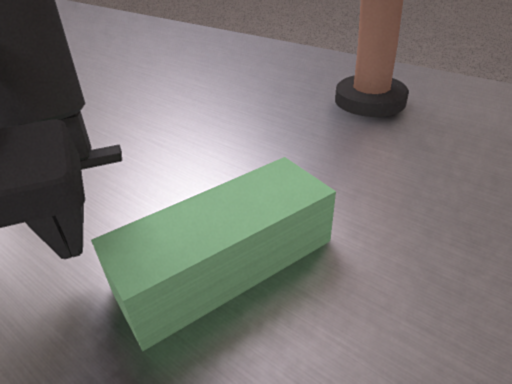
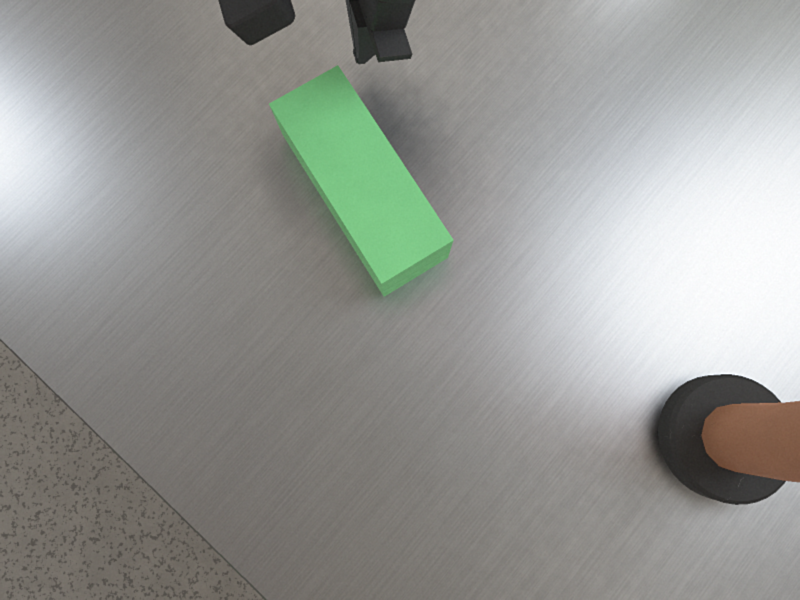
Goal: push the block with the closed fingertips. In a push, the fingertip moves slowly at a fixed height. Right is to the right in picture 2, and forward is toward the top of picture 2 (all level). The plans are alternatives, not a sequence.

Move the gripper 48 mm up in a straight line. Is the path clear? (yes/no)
yes

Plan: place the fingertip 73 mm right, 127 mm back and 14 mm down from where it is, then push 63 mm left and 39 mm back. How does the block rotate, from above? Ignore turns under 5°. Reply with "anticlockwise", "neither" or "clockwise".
clockwise

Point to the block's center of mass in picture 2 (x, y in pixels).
(361, 183)

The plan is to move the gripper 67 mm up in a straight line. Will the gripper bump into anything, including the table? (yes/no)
no

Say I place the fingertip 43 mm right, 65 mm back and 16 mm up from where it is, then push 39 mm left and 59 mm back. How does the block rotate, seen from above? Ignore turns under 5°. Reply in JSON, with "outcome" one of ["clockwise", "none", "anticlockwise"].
{"outcome": "clockwise"}

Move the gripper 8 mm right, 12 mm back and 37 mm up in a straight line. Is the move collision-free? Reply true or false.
true

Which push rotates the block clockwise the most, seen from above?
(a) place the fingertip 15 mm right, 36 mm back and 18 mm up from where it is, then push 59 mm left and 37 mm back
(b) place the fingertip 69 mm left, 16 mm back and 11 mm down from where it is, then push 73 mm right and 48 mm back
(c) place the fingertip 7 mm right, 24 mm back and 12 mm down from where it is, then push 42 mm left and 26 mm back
(b)

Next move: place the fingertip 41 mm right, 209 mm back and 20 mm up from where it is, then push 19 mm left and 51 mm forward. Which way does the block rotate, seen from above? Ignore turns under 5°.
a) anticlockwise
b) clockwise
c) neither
c

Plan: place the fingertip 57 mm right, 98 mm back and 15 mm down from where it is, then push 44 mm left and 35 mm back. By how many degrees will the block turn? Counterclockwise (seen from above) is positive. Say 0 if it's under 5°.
-26
